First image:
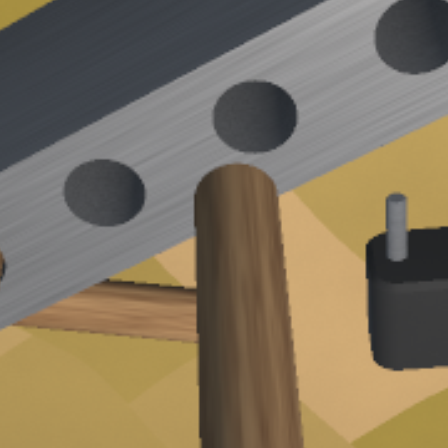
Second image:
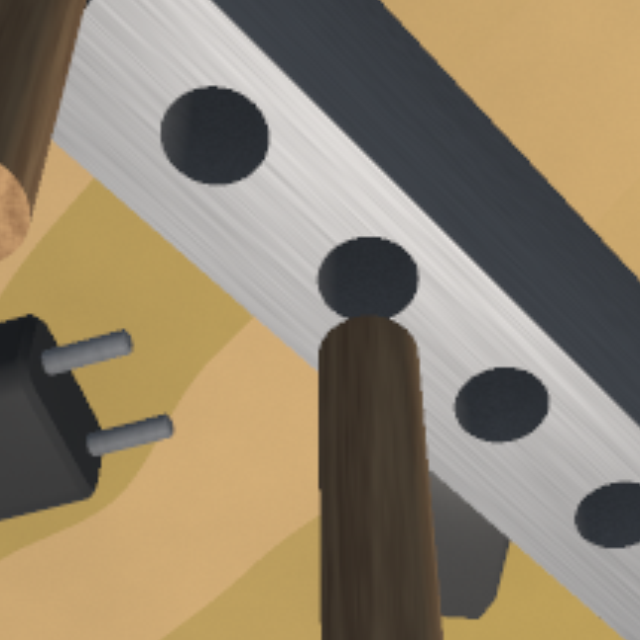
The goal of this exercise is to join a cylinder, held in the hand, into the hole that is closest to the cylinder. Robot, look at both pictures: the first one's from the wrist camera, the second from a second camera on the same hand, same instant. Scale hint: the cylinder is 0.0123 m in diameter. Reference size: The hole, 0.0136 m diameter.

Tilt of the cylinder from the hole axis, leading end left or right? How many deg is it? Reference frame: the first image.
1.0 deg left
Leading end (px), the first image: (236, 198)
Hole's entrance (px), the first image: (255, 117)
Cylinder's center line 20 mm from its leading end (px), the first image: (241, 284)
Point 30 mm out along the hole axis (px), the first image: (261, 232)
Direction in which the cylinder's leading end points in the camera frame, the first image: [-0.04, -0.67, 0.74]
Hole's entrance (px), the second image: (368, 280)
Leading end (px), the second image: (368, 357)
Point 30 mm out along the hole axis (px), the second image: (373, 418)
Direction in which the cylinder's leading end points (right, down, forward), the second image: [-0.03, -0.69, 0.72]
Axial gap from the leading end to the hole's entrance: 22.1 mm
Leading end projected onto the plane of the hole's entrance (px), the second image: (364, 258)
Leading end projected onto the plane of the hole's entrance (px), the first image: (233, 116)
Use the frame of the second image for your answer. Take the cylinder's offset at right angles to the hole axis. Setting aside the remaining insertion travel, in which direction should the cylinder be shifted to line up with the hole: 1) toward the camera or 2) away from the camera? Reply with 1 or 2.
2
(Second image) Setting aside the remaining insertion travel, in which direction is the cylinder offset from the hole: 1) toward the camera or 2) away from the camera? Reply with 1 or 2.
1
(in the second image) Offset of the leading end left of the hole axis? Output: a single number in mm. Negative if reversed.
0.4
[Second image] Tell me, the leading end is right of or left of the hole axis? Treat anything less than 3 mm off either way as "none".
none
